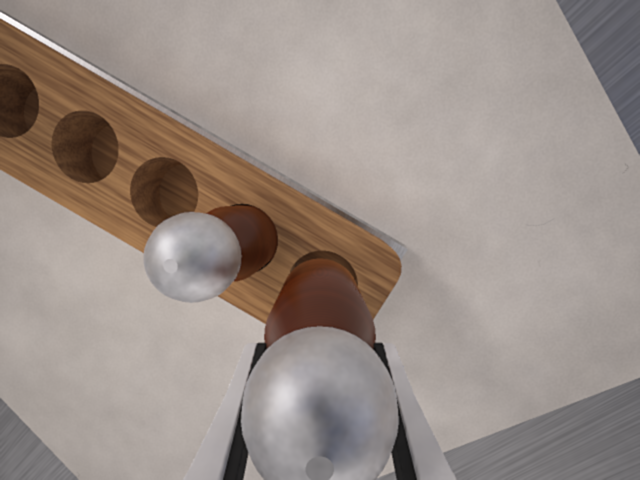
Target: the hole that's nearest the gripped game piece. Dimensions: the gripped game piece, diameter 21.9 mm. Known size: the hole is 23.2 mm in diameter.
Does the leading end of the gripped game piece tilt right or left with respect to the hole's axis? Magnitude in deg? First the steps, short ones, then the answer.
Leading end at (320, 295)
50 mm back along its center line: (319, 408)
If it were straight, that would be at (292, 413)
The difference has a component of 26.1 px right
At about 7.9 px/mm, that's 26.1 / 7.9 = 3.3 mm
Its rear end leans asin(3.3 / 50) = 4° that way, so its leading end points left
Final answer: 4° left

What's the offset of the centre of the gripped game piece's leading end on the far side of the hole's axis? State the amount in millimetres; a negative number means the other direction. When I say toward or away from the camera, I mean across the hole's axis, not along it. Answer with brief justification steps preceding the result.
Leading end at (320, 295), hole at (322, 285)
Gap along the axis ≈ 11.6 mm
Pushed straight in, it lands at (322, 285)
Its miss has a component of 0.5 px towards the camera
Scale that way ≈ 2.99 px/mm
Offset = 0.5 / 2.99 = 0.2 mm
Final answer: -0.2

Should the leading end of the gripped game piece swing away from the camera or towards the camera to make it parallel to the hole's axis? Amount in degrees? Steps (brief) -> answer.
Leading end at (320, 295)
50 mm back along its center line: (319, 408)
If it were straight, that would be at (292, 413)
The difference has a component of 10.4 px towards the camera
At about 7.23 px/mm, that's 10.4 / 7.23 = 1.4 mm
Its rear end leans asin(1.4 / 50) = 2° that way, so its leading end points away from the camera
Final answer: 2° towards

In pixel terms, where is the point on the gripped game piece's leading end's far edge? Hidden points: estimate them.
(311, 329)

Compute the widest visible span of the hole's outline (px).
71

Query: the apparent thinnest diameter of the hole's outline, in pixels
69

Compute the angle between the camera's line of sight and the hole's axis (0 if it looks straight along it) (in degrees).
16

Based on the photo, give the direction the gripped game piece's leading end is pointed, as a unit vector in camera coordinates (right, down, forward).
[0.00, -0.11, 0.99]
